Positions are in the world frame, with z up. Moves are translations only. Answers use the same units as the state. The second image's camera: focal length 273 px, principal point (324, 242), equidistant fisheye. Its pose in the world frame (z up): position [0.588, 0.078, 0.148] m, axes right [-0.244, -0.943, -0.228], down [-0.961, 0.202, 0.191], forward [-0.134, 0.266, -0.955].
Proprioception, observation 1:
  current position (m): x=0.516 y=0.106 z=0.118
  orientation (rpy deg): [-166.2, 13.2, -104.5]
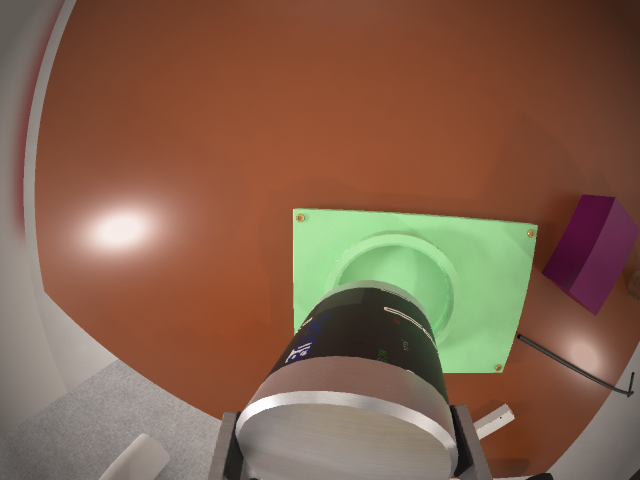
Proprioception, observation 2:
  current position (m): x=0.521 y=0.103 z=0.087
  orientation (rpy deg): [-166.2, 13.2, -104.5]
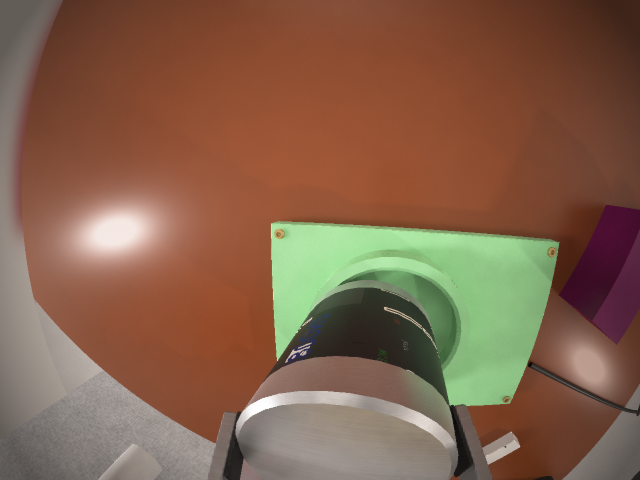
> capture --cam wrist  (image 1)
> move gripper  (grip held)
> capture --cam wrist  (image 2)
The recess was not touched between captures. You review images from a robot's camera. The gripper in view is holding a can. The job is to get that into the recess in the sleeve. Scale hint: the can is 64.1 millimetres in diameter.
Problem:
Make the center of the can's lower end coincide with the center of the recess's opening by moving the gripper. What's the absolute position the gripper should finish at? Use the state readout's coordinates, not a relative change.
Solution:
x=0.519 y=0.093 z=0.087
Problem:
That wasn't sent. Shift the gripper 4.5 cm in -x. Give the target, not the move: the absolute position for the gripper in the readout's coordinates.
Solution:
x=0.476 y=0.103 z=0.087
